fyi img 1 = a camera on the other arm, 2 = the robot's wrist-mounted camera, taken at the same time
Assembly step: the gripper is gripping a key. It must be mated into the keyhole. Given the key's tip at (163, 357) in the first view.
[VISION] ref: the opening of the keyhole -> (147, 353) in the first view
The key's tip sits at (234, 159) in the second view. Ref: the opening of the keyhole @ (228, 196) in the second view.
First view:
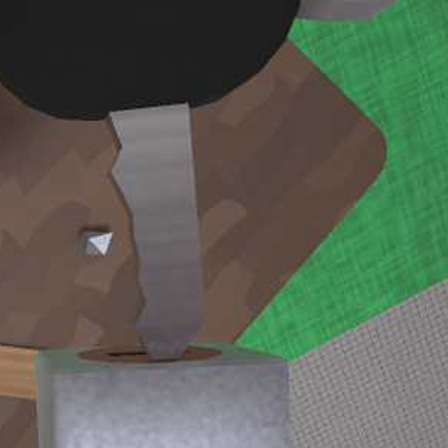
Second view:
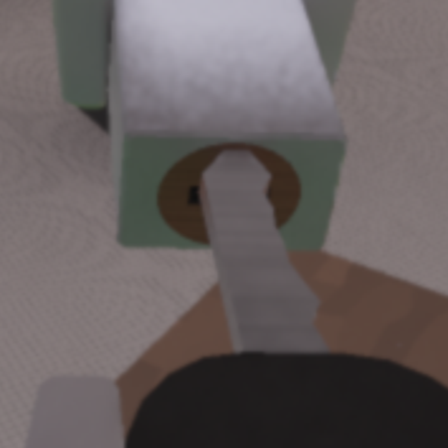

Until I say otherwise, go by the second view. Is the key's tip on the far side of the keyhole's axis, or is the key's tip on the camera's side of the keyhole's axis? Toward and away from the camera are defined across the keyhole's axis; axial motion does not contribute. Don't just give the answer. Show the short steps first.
The second view: tip at (234, 159), keyhole at (228, 196)
The first view: tip at (163, 357), keyhole at (147, 353)
Let g be the gap along the axis, d the offset away from the second view's camera, and s the offset to the right in the second view
s ≈ 1.1 mm
In the second view it looks -3.0 mm out along the axis: 0.73 g + 0.69 d - 0.01 s = -3.0
In the first view it looks -0.3 mm out along the axis: 0.99 g + 0.11 d - 0.06 s = -0.3
Solving: g = 0.3 mm, d = -4.6 mm
Final answer: Camera's side

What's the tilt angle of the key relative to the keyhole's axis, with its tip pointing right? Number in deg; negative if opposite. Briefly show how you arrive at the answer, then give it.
Tip at (234, 159)
20 mm back along its center line: (287, 355)
If it were straight, that would be at (273, 357)
The difference has a component of 14.3 px right
At about 14.01 px/mm, that's 14.3 / 14.01 = 1.0 mm
Its rear end leans asin(1.0 / 20) = 3° that way, so its tip points left
Final answer: -3

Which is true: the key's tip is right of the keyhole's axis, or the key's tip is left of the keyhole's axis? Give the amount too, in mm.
1.1 mm right
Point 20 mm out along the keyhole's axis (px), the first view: (139, 137)
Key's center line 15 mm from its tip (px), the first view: (148, 181)
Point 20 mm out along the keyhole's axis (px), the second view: (264, 395)
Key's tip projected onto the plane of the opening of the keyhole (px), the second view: (234, 157)
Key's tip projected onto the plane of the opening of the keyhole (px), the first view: (163, 359)

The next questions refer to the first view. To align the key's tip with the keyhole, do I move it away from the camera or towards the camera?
Away

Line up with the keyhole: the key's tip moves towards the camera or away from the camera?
Away
